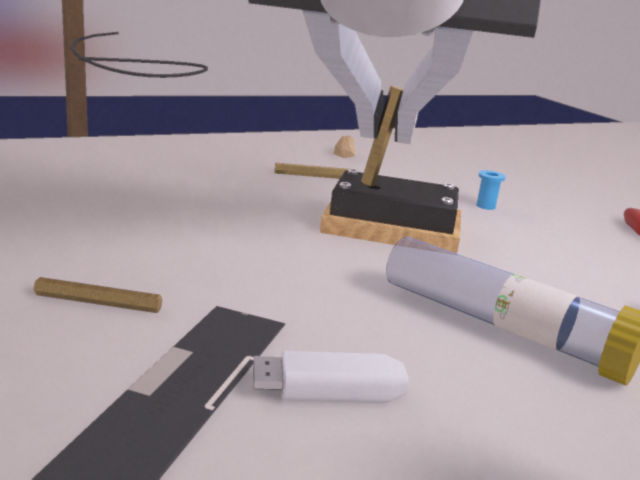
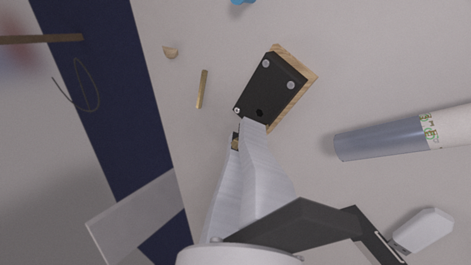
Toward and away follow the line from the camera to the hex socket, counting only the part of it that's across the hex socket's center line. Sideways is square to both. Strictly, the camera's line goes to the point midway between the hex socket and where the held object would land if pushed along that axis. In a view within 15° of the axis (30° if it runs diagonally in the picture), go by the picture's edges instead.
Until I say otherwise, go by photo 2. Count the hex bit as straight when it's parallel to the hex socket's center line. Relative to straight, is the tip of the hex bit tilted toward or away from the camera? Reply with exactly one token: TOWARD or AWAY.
AWAY
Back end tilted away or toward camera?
toward
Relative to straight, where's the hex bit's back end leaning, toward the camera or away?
It's leaning toward the camera.
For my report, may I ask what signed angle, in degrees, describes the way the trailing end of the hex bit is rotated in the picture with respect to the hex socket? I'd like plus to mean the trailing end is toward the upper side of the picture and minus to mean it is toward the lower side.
+3°
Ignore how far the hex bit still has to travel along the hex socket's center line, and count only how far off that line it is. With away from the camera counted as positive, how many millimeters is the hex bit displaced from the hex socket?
-1.2 mm
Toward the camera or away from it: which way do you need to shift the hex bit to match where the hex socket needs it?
Away
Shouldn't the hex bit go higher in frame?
Yes
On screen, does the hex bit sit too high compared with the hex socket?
No
